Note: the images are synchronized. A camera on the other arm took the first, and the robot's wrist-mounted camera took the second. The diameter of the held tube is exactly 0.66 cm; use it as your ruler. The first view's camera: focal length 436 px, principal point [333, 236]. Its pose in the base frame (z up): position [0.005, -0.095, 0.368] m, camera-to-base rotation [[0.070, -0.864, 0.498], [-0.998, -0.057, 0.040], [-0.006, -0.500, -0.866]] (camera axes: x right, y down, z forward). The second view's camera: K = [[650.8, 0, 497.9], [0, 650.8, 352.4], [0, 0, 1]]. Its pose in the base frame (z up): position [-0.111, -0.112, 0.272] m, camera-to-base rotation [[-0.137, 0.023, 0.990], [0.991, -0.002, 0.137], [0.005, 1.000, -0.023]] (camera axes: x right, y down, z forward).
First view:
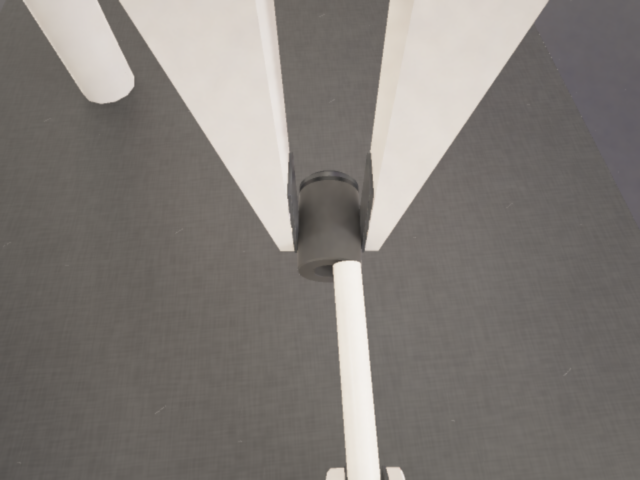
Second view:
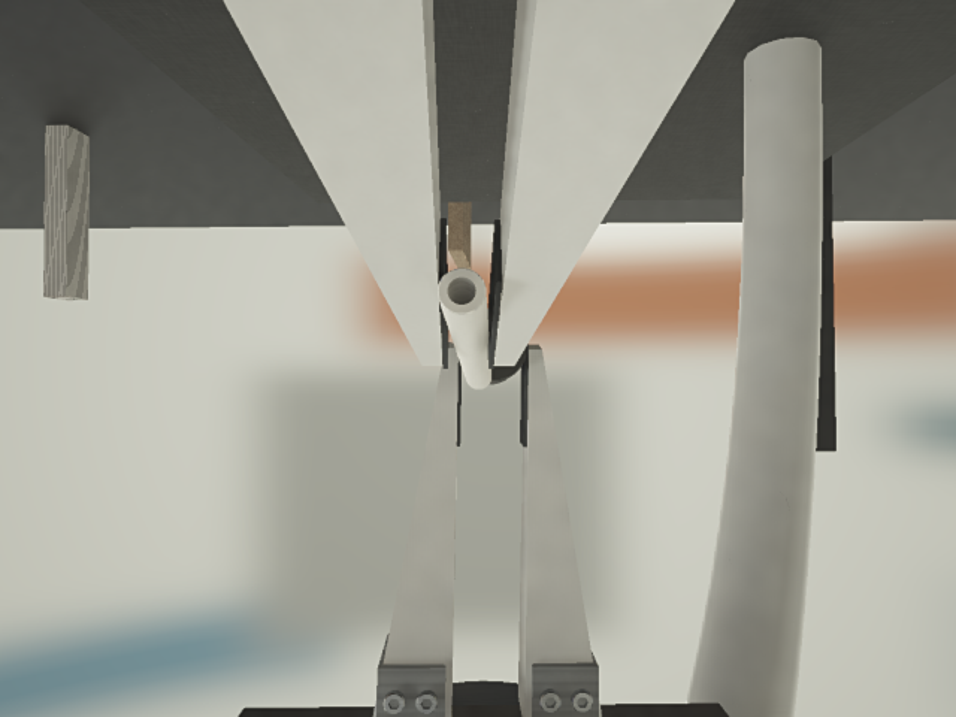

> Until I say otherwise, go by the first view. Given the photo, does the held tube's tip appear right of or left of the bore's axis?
Right
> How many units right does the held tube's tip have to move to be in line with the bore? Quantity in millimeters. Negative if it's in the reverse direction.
-4.3
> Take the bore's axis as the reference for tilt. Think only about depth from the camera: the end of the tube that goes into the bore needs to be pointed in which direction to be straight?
Away from the camera
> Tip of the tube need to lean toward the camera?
No
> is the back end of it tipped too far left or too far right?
right
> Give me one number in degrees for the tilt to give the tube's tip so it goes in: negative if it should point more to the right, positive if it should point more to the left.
-3.0°
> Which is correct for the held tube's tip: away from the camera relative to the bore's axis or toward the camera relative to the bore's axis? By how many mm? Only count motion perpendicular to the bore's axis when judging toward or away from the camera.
Toward, 7.2 mm
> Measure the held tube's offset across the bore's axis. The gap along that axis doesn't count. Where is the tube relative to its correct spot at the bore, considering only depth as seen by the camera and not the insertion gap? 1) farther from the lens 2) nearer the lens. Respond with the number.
2
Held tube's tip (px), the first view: [346, 265]
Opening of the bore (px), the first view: [329, 271]
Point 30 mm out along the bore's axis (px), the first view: [330, 395]
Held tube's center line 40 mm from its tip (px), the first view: [361, 449]
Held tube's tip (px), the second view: [478, 376]
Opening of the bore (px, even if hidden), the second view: [494, 348]
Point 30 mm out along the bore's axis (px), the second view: [501, 335]
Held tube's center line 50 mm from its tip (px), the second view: [470, 334]
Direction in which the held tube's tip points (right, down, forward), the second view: [0.00, 0.18, 0.98]
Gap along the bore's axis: 1.3 mm
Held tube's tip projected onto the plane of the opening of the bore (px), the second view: [478, 376]
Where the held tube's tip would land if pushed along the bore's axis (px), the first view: [346, 260]
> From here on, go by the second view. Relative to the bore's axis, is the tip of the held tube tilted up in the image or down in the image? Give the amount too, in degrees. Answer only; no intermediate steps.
Down, 5.7°
